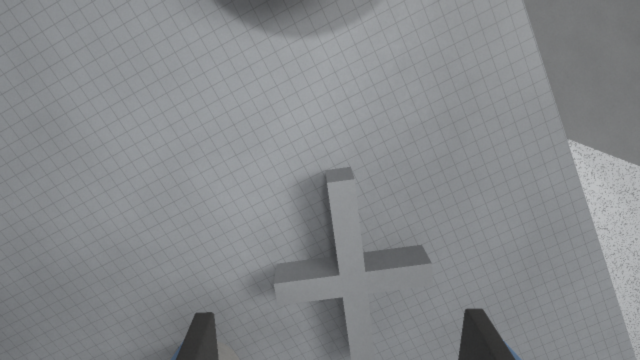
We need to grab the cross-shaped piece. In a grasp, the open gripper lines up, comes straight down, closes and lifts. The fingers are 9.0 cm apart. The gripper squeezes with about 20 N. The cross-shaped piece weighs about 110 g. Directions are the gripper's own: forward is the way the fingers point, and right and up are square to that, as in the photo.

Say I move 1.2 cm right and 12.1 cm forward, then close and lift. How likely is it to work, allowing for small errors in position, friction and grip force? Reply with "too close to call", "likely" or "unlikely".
unlikely
